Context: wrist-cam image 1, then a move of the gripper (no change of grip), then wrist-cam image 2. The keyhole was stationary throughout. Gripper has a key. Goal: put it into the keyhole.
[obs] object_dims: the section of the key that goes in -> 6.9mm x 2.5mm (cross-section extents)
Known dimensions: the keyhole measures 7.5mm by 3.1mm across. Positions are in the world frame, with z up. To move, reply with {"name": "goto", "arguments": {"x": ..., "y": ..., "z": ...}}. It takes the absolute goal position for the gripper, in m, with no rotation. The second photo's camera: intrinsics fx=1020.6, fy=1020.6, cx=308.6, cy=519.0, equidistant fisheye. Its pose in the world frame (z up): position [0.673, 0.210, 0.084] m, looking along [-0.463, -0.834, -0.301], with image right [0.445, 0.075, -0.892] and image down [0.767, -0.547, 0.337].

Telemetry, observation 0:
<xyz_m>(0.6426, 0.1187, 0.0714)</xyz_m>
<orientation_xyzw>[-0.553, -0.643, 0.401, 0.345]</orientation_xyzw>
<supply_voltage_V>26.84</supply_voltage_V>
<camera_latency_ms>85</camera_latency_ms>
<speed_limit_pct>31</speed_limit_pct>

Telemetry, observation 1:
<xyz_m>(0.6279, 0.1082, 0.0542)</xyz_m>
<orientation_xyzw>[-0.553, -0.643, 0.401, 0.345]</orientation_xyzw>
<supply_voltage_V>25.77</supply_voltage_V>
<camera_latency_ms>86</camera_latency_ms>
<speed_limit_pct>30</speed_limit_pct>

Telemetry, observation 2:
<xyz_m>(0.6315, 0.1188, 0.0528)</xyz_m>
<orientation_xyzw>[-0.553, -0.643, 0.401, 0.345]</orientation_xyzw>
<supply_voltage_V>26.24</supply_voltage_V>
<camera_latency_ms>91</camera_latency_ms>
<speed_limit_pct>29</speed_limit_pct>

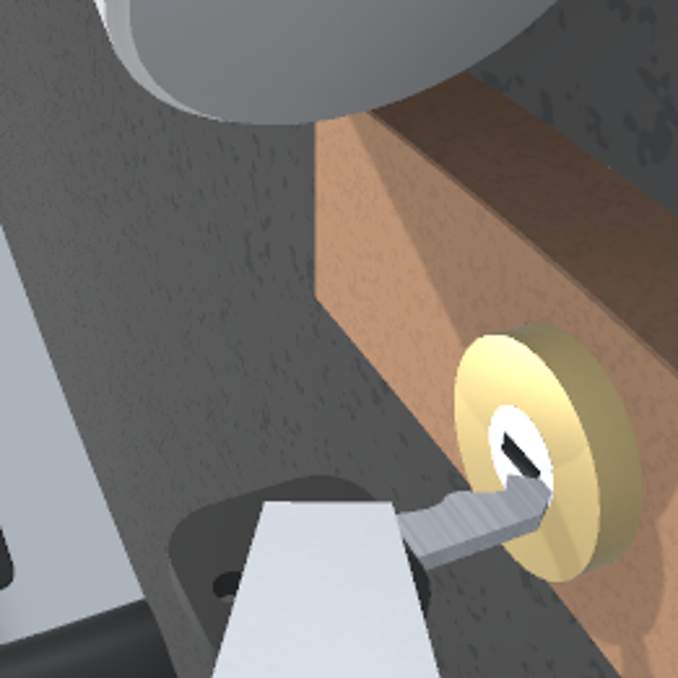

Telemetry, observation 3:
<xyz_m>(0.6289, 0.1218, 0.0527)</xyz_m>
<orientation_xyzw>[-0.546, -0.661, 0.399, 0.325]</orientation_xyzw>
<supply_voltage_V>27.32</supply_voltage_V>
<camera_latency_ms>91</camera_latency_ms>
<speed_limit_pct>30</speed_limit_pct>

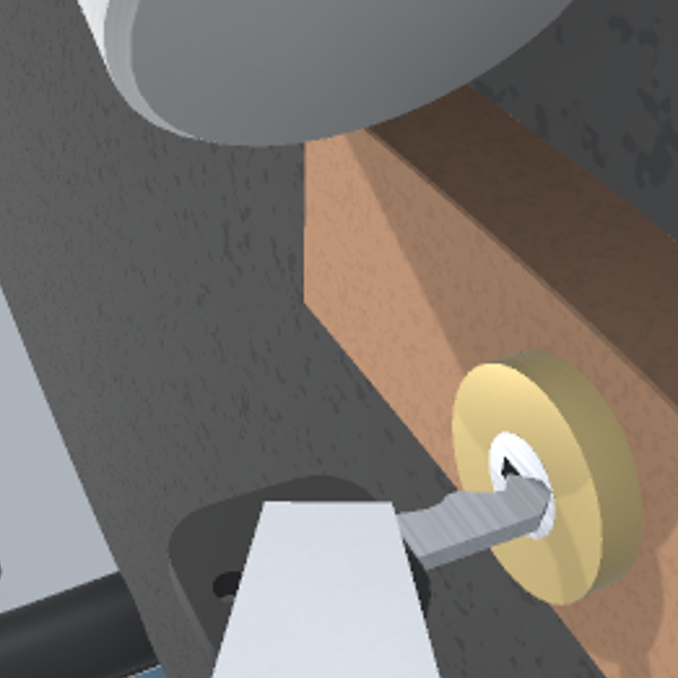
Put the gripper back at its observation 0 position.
{"name": "goto", "arguments": {"x": 0.6426, "y": 0.1187, "z": 0.0714}}

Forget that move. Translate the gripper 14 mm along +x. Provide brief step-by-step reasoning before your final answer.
Now at (0.6289, 0.1218, 0.0527)
Move by (0.0140, 0.0000, 0.0000)
x: 0.6289 + 0.0140 = 0.6429
y: 0.1218 + 0.0000 = 0.1218
z: 0.0527 + 0.0000 = 0.0527
Final answer: {"name": "goto", "arguments": {"x": 0.6429, "y": 0.1218, "z": 0.0527}}
